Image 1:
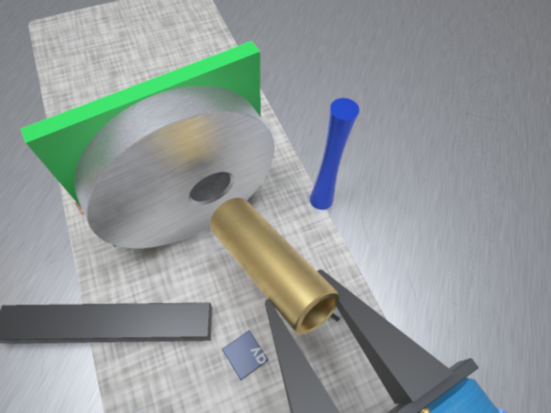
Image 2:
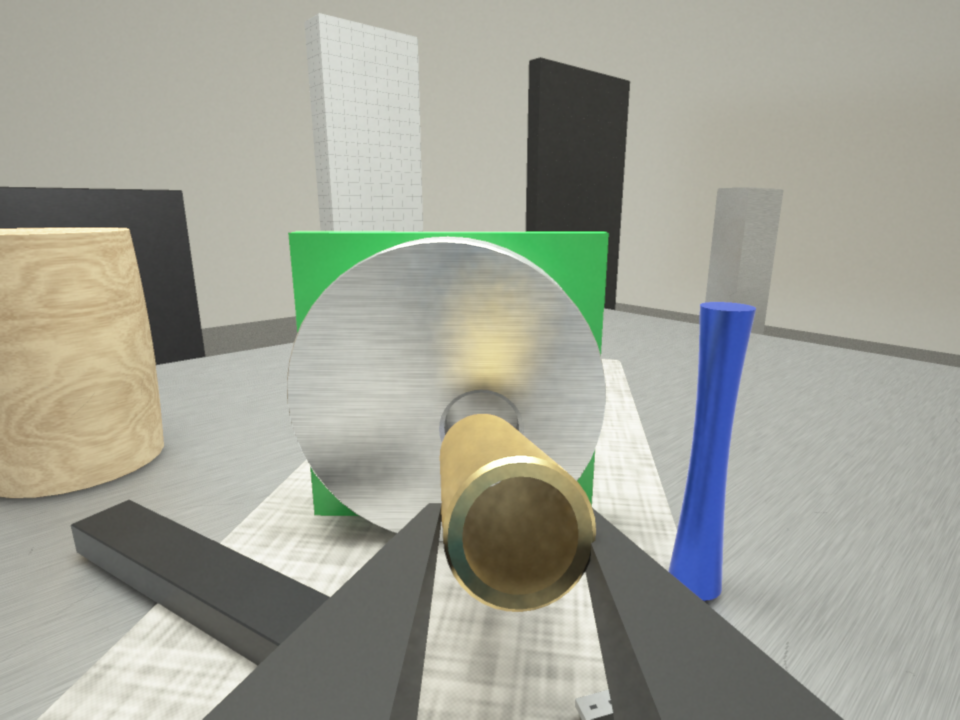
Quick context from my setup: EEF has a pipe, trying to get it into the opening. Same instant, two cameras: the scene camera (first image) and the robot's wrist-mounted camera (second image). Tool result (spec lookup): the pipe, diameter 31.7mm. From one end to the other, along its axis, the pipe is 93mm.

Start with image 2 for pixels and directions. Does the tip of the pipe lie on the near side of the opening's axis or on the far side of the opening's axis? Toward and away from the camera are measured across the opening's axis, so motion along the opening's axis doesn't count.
Near side
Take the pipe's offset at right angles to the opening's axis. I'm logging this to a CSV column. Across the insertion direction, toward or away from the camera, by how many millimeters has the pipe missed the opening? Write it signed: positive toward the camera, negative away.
1
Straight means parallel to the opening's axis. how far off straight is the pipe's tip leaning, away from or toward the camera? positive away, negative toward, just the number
+16°
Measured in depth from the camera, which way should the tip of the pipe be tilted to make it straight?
Toward the camera
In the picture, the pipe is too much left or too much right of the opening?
Too much right
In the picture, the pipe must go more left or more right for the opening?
More left
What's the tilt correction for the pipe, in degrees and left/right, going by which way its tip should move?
5° right
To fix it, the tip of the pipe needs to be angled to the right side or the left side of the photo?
It needs to be angled to the right side.
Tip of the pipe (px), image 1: (230,217)
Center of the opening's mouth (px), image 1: (212,189)
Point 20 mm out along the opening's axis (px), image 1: (224,210)
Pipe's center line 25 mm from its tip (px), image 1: (250,238)
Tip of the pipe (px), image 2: (482,456)
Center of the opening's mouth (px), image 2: (481,429)
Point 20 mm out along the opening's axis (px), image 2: (480,450)
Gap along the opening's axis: 27 mm
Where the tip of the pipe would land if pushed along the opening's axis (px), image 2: (483,427)
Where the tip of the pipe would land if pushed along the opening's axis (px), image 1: (212,187)
